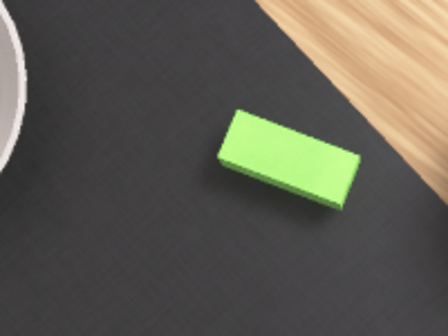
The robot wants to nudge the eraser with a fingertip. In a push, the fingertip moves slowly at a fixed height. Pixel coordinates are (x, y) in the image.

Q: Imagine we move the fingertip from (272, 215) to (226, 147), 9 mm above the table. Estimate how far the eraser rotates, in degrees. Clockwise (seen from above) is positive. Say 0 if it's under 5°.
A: 14
